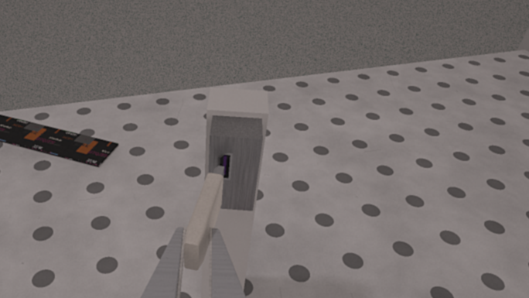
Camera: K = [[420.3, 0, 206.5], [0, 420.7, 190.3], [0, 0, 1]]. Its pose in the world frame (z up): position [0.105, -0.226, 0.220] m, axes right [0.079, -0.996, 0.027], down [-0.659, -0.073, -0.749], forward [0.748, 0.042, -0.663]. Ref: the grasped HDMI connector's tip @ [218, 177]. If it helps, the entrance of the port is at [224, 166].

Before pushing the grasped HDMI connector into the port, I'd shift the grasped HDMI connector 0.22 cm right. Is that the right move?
No. Tilt the grasped HDMI connector's back end 9 degrees right, pivoting on its leading end. Then make that move, and slide it straight in.
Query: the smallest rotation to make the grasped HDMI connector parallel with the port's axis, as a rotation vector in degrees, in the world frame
[0, 0, 9]
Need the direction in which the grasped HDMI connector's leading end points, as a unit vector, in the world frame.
[0.99, -0.16, -0.01]
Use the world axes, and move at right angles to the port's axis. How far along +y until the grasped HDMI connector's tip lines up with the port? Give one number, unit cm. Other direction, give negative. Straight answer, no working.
-0.22
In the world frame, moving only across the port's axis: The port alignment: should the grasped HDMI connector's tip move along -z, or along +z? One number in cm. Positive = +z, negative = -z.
+0.04
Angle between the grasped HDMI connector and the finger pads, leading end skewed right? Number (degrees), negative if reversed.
+12
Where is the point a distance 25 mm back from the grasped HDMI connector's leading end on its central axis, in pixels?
[206, 212]
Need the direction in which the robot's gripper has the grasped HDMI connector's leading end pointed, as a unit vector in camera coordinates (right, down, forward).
[0.23, -0.64, 0.74]
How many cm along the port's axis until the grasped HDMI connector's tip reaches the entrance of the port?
0.78 cm
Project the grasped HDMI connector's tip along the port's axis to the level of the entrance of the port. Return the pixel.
[219, 166]
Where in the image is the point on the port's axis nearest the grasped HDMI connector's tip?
[223, 176]
